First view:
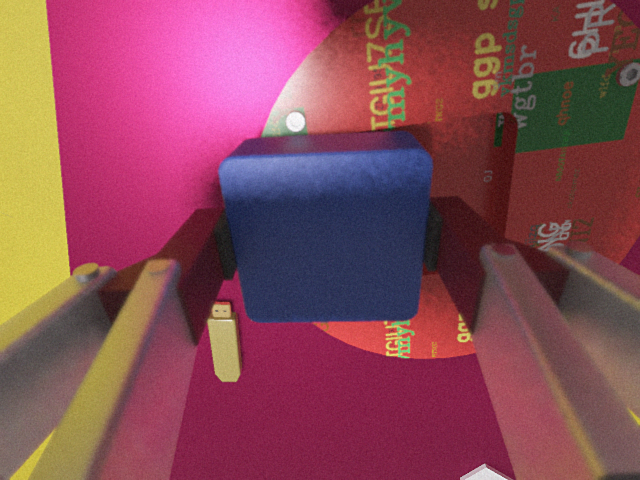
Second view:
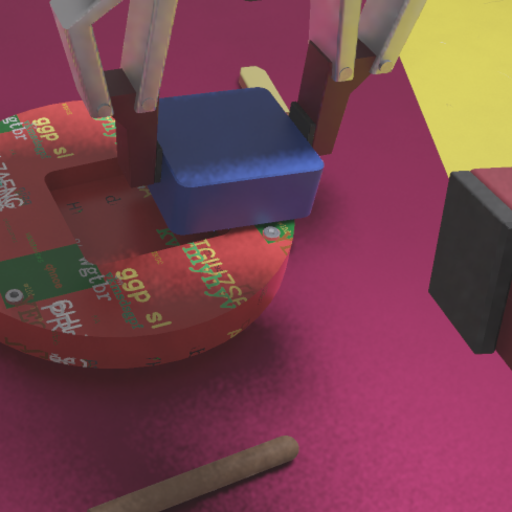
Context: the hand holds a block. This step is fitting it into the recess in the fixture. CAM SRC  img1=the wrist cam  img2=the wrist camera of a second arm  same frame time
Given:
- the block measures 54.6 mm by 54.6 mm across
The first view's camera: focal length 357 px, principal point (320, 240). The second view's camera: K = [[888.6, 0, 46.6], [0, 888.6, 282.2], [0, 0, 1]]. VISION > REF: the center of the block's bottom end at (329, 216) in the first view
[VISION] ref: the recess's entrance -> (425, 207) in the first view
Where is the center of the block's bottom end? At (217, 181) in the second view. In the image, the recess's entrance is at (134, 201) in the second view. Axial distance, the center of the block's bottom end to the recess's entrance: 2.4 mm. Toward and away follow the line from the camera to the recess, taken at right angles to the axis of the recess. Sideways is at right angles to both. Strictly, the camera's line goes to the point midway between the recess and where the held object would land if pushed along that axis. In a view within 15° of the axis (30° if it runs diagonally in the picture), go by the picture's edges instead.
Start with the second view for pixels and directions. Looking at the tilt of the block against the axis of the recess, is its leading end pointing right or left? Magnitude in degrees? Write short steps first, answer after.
Leading end at (217, 181)
20 mm back along its center line: (225, 138)
If it were straight, that would be at (223, 138)
The difference has a component of 2.1 px right
At about 2.78 px/mm, that's 2.1 / 2.78 = 0.8 mm
Its rear end leans asin(0.8 / 20) = 2° that way, so its leading end points left
=> 2° left
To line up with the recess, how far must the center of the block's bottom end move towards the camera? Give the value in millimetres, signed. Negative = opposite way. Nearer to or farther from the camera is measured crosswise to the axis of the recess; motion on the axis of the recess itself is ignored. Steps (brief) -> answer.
The second view: leading end at (217, 181), recess at (134, 201)
The first view: leading end at (329, 216), recess at (425, 207)
Let g be the gap along the axis, d the offset away from the second view's camera, and s the offset to the right in the second view
s ≈ 30.2 mm
In the second view it looks 9.3 mm out along the axis: 0.77 g + 0.64 d - 0.04 s = 9.3
In the first view it looks -27.6 mm across the axis (right is positive): -0.84 d - 0.54 s = -27.6
Solving: g = 2.5 mm, d = 13.4 mm
=> +13.4
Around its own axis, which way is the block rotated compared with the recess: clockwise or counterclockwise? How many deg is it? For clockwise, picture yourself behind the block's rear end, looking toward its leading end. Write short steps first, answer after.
Across its leading end, its midline runs from (150, 190) to (282, 172)
Matched to the recess, that would run from (152, 194) to (279, 169)
So it's rolled about 5° clockwise
=> 5° clockwise
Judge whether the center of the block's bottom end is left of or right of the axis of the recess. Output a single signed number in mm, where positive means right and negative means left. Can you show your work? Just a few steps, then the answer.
Leading end at (217, 181), recess at (134, 201)
Gap along the axis ≈ 2.4 mm
Pushed straight in, it lands at (216, 186)
Its miss has a component of 80.2 px right
Scale that way ≈ 2.66 px/mm
Offset = 80.2 / 2.66 = 30.2 mm
=> +30.2
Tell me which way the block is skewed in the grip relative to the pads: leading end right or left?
Left
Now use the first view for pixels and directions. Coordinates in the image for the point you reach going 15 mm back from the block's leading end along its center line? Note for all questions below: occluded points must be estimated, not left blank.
(328, 237)
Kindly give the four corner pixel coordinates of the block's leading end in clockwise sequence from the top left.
(238, 139), (414, 132), (404, 280), (261, 282)
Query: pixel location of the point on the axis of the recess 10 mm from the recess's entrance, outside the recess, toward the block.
(433, 219)
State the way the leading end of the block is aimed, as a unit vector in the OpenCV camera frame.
[0.04, -0.47, 0.88]
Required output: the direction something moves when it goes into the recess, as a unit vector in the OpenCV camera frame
[0.00, -0.47, 0.88]
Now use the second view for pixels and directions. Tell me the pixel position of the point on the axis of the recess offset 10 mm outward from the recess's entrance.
(135, 180)
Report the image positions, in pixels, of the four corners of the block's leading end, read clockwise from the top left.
(129, 149), (254, 133), (312, 216), (173, 236)
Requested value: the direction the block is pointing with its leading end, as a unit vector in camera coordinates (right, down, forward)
[-0.02, 0.72, 0.70]
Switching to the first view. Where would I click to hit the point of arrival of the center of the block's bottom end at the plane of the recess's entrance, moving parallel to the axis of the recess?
(328, 213)
